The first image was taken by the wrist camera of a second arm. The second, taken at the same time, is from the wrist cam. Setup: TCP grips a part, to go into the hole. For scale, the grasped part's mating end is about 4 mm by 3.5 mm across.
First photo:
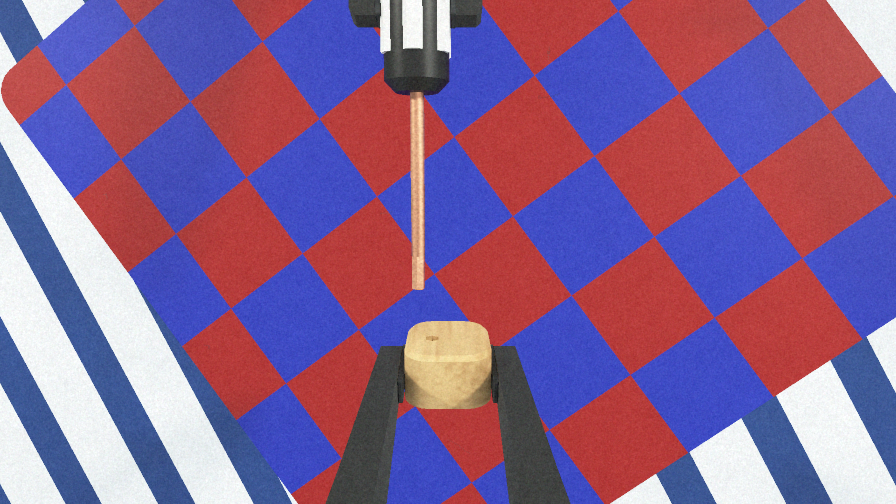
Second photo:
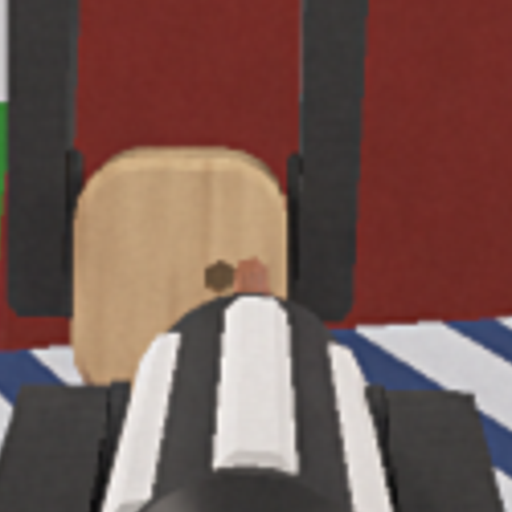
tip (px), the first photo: (418, 288)
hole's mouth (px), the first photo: (431, 338)
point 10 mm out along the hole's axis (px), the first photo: (431, 307)
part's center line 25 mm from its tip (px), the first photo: (417, 204)
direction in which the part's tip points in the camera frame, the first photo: [0.00, 0.99, 0.17]
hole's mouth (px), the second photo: (220, 277)
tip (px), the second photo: (251, 272)
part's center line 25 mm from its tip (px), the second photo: (250, 316)
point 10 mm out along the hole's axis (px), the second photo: (219, 289)
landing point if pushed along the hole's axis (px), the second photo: (251, 254)
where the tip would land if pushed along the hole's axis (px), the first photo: (419, 341)

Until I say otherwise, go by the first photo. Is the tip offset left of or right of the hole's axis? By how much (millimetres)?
3.9 mm left

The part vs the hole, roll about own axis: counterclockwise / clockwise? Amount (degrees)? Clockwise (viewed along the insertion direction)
Unclear from this view: probably between 34 deg clockwise and 4 deg clockwise. I'd look again from closer, or from another side.

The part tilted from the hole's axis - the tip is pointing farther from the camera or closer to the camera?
closer

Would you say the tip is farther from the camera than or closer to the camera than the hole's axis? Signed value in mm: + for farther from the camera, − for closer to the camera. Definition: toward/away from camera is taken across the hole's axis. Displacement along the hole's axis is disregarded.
-2.8

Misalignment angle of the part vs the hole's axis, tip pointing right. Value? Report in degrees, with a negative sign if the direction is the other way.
0

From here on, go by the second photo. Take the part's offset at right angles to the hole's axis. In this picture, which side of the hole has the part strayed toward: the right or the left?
It has strayed toward the right.

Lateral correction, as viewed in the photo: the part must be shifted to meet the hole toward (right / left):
Left

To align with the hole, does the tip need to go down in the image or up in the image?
down

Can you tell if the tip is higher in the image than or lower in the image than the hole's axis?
higher
